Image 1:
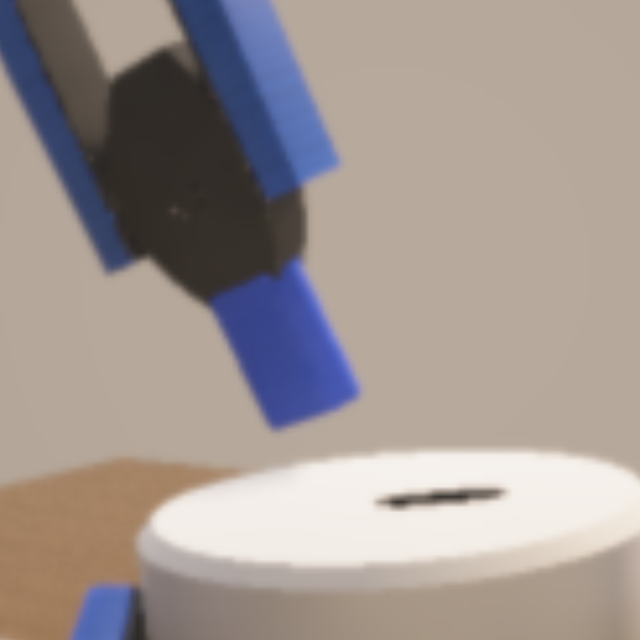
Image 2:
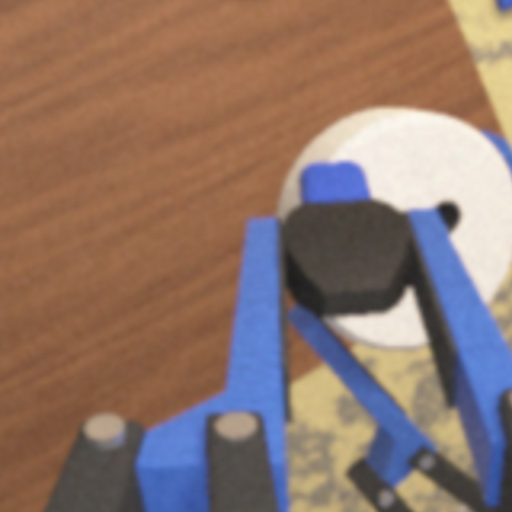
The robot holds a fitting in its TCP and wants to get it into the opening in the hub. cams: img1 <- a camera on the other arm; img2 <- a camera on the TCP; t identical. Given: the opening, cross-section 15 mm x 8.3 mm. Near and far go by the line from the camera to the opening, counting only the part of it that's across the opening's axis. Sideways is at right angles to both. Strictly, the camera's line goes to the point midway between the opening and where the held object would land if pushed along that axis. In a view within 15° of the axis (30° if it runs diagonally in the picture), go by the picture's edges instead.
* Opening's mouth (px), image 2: [436, 226]
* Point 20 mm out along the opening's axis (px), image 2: [479, 245]

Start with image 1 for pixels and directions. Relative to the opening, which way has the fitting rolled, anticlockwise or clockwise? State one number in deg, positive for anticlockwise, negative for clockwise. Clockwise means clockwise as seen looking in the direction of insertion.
-34

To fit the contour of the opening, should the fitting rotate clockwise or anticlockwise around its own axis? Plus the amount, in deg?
Anticlockwise, 34°
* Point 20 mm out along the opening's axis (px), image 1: [428, 314]

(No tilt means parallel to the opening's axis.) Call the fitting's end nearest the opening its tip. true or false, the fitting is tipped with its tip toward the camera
false

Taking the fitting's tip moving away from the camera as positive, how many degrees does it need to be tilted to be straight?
-2°
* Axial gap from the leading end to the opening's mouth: 6.2 mm
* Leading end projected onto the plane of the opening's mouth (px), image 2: [322, 172]
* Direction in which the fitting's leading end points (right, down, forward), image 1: [0.42, 0.90, 0.08]
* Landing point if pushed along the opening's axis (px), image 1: [319, 459]
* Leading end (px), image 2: [332, 177]

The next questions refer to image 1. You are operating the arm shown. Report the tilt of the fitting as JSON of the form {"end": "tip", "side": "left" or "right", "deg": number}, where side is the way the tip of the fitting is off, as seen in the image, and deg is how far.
{"end": "tip", "side": "right", "deg": 21}

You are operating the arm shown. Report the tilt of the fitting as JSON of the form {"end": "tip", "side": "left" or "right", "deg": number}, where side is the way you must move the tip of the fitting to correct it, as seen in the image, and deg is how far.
{"end": "tip", "side": "left", "deg": 21}
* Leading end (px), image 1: [316, 412]

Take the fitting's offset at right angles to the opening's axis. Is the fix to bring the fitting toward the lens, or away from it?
Toward the lens, 28.2 mm.
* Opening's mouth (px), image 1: [441, 497]
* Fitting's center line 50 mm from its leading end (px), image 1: [148, 59]
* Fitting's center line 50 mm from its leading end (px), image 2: [355, 303]

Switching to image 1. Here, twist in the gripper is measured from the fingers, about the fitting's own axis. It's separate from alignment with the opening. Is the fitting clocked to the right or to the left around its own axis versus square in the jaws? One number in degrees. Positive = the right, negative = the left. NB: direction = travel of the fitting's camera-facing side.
0
